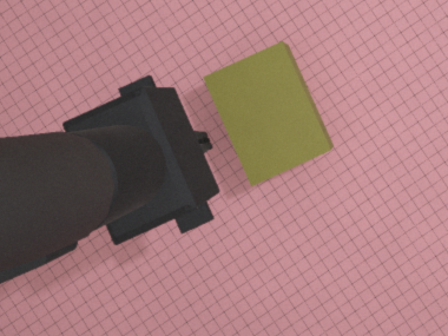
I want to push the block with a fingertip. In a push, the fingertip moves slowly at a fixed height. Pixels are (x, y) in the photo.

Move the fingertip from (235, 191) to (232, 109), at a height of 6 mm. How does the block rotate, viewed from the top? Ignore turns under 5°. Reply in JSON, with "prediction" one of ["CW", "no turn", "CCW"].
{"prediction": "CW"}
